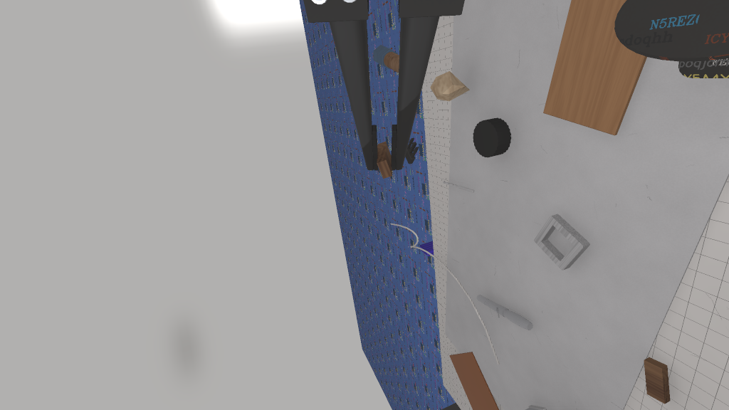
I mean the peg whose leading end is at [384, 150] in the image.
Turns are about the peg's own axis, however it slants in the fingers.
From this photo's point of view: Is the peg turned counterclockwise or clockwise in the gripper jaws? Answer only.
counterclockwise

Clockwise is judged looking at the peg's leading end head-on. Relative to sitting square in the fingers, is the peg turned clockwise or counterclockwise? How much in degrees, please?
clockwise, 19°

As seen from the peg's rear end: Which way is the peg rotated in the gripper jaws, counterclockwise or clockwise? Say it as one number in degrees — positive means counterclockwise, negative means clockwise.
19
